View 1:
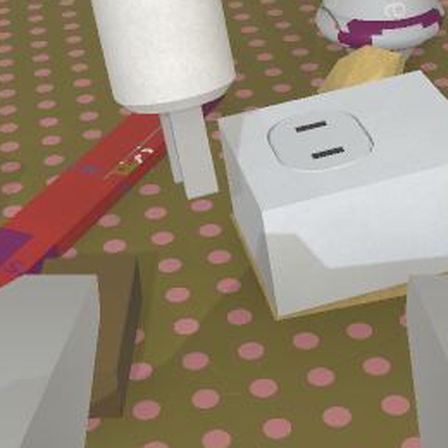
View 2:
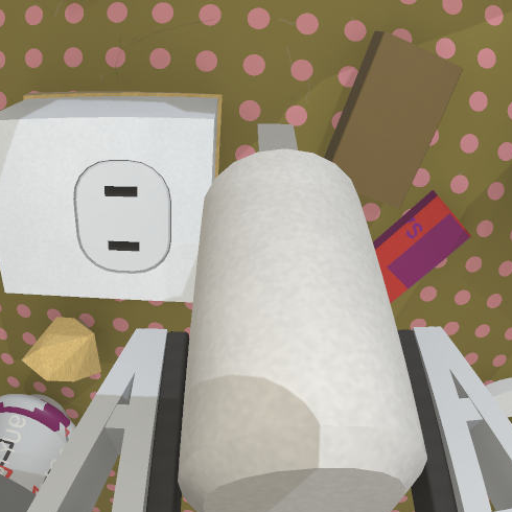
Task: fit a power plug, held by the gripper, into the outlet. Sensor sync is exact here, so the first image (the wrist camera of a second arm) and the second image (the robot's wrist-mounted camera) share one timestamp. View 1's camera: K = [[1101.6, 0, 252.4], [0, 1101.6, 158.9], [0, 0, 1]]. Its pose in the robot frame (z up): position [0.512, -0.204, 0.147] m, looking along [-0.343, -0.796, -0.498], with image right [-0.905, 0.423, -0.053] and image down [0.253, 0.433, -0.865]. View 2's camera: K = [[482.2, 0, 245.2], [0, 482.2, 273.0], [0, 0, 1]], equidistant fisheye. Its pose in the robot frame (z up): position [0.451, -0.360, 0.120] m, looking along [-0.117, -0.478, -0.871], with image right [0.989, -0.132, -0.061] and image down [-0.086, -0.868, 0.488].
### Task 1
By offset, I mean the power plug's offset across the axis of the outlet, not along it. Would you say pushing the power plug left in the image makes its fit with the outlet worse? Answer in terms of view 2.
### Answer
No
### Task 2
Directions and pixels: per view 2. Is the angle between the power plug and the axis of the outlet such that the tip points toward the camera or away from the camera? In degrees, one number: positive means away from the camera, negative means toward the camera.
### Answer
-14.4
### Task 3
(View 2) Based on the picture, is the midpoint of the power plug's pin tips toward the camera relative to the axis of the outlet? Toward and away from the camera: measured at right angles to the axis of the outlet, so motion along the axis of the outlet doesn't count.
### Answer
yes
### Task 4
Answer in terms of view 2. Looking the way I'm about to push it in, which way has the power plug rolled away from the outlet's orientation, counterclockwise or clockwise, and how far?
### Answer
Counterclockwise, 3.7°.
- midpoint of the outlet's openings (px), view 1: [319, 139]
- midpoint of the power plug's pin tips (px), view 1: [195, 187]
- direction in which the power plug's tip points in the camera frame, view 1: [0.19, 0.94, 0.28]
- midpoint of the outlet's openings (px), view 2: [122, 219]
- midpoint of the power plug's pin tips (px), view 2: [274, 156]
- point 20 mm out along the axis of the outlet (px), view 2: [99, 264]
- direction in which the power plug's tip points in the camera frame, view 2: [0.00, -0.70, 0.72]
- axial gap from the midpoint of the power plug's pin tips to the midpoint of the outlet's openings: 6.0 mm
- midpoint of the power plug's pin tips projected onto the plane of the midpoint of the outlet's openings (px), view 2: [271, 148]
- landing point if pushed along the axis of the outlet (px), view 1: [200, 212]
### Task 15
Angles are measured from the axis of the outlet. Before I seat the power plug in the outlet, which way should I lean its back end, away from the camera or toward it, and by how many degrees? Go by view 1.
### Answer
Toward the camera, by 14.5 degrees.
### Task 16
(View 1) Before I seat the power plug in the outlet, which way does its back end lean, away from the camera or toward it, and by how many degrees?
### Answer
Away from the camera, by 14.5 degrees.
